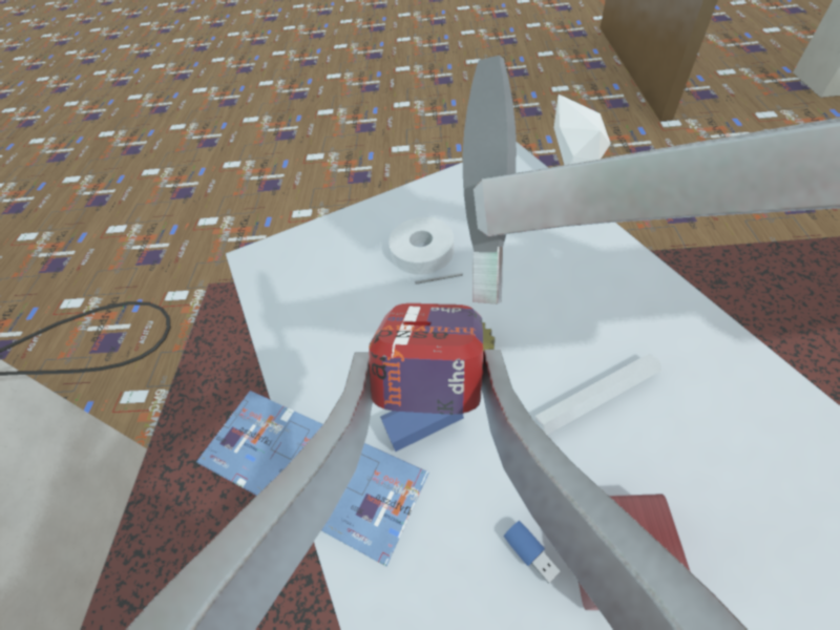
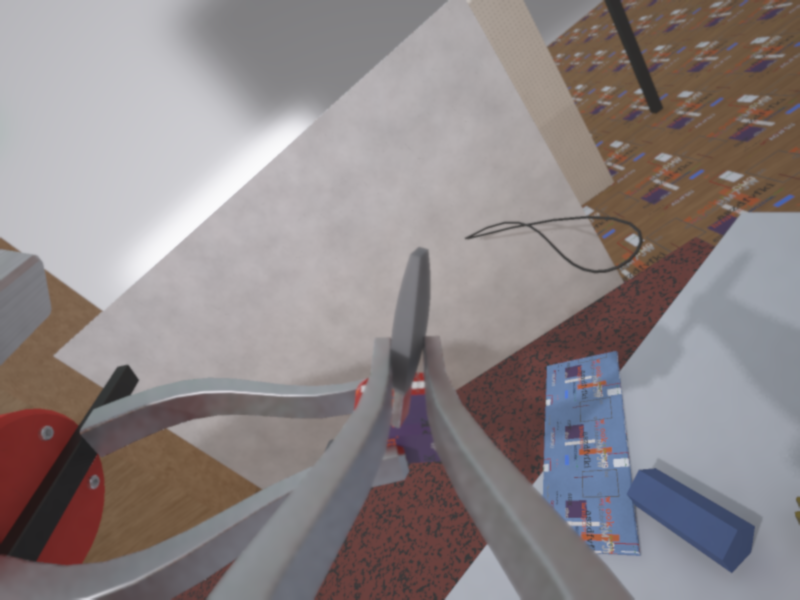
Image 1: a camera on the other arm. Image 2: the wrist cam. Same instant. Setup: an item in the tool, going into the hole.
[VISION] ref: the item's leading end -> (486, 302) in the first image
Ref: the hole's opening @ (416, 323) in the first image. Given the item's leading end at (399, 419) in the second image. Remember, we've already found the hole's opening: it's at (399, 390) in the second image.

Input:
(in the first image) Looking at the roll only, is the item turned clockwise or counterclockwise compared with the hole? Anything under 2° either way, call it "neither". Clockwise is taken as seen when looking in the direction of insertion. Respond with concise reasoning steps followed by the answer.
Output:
Across its tip, its midline runs from (474, 301) to (500, 303)
Matched to the hole, that would run from (472, 302) to (501, 302)
So it's rolled about 26° clockwise
Final answer: Clockwise
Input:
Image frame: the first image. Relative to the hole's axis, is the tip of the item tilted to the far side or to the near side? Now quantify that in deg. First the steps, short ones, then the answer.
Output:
If it were straight, the item would be seen about 71° from end-on
It's seen about 81° from end-on
Its rear end leans 81 - 71 = 10° to the far side, so its tip points to the near side
Final answer: 10° to the near side
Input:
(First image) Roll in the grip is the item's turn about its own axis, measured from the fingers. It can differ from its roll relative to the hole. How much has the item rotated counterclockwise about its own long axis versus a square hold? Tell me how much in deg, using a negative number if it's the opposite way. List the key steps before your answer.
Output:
Across its tip, its midline runs from (474, 301) to (500, 303)
Square in the fingers, that would run from (472, 302) to (501, 302)
So it's rolled about 25° clockwise
Final answer: -25
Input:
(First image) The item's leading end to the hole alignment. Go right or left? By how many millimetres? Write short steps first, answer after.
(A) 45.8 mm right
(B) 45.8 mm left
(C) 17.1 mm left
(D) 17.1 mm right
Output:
Tip at (486, 302), hole at (416, 323)
Gap along the axis ≈ 5.9 mm
Pushed straight in, it lands at (485, 325)
Its miss has a component of 69.0 px right
Scale that way ≈ 4.04 px/mm
Offset = 69.0 / 4.04 = 17.1 mm
Final answer: C
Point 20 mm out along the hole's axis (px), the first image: (415, 244)
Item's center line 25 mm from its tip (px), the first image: (488, 195)
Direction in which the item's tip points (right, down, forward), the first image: [0.01, 0.98, 0.18]
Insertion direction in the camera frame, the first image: [0.01, 0.94, 0.34]
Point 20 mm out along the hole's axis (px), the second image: (394, 344)
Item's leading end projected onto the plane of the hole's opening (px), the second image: (401, 432)
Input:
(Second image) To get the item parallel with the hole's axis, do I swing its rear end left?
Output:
Yes
